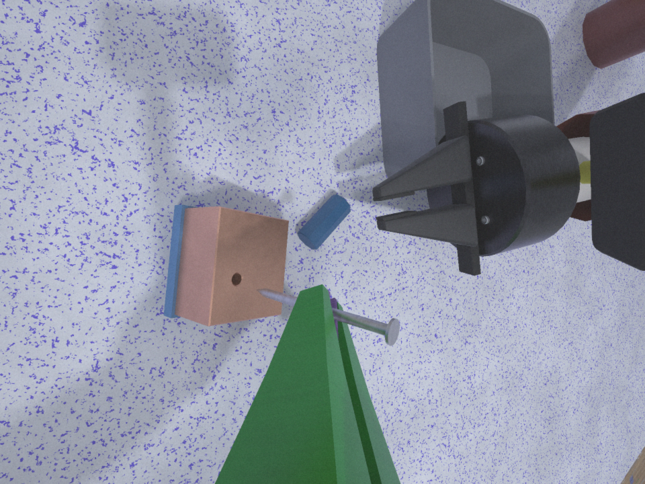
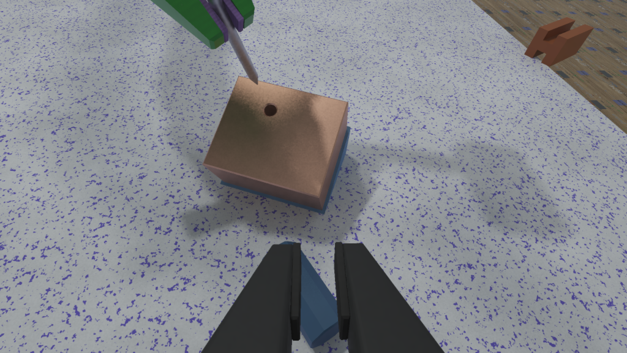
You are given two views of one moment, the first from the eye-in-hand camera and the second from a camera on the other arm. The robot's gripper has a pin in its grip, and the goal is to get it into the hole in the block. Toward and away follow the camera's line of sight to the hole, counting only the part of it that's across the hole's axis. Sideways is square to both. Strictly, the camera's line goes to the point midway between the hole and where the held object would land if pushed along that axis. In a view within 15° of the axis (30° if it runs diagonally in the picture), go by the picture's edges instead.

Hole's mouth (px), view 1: (237, 279)
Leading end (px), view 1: (256, 289)
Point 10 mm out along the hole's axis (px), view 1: (250, 281)
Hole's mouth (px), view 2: (270, 109)
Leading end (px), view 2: (257, 84)
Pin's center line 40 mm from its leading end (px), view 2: (219, 10)
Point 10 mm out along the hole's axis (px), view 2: (265, 99)
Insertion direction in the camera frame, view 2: [0.07, 0.27, 0.96]
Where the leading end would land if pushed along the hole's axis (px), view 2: (265, 104)
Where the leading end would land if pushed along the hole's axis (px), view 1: (233, 285)
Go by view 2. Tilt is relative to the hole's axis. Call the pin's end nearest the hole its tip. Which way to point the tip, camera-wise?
Away from the camera.
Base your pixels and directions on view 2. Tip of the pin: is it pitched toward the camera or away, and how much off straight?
Toward, 3°
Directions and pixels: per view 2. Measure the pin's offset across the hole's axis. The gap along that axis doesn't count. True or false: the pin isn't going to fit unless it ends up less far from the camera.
True
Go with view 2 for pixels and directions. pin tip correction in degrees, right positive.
-3
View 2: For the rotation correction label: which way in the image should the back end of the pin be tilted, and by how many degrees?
Right, 3°
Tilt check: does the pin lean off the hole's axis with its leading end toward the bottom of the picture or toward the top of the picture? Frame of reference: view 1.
Up
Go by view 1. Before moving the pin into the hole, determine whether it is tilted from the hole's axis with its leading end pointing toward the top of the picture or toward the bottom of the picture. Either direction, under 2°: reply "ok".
Up
